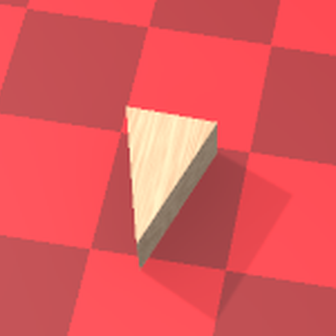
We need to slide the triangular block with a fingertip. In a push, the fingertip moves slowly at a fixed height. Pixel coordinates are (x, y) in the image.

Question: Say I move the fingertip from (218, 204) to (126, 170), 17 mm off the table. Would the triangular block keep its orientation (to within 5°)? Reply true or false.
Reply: false
